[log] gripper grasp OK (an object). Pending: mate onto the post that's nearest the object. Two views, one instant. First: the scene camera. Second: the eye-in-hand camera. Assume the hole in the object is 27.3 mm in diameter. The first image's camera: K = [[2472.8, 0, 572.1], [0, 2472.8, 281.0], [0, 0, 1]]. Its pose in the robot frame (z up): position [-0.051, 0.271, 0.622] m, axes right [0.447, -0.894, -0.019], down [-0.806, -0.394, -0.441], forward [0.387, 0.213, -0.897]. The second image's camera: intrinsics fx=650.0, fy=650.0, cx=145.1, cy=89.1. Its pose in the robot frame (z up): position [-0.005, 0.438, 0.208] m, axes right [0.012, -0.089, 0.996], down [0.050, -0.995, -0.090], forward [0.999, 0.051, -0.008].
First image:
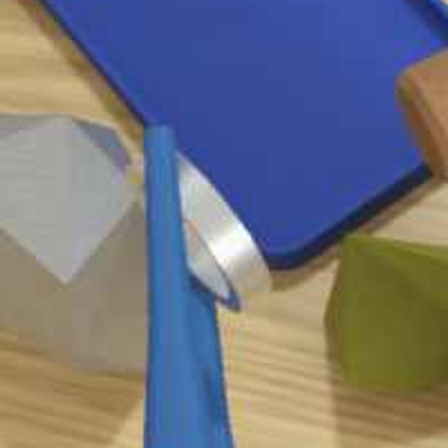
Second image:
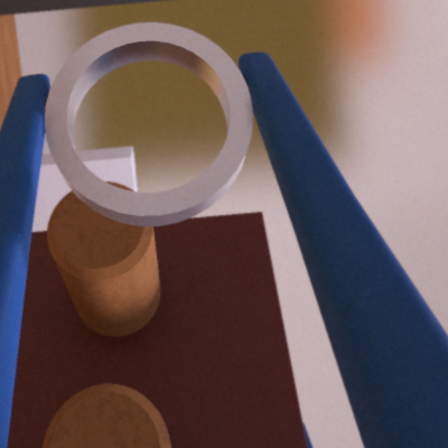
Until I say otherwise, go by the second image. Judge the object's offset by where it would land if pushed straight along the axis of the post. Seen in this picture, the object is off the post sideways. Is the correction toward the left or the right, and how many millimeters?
Toward the left, 13.8 mm
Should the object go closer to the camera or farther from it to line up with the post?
Farther
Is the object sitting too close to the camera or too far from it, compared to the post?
Too close
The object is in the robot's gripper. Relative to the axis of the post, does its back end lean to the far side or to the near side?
near side
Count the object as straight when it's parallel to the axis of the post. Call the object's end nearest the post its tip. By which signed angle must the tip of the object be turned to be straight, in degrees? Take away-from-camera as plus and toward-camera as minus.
-12°
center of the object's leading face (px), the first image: x=214, y=216
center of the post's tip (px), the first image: x=420, y=133
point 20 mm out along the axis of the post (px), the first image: x=331, y=177
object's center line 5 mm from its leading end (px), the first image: x=193, y=232
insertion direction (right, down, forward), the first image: [0.87, -0.45, 0.20]
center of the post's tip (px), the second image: x=98, y=224
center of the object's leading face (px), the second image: x=149, y=129
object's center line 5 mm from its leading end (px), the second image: x=148, y=118
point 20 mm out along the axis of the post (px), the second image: x=87, y=184
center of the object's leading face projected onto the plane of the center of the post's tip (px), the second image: x=160, y=234
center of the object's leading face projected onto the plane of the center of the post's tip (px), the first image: x=424, y=111
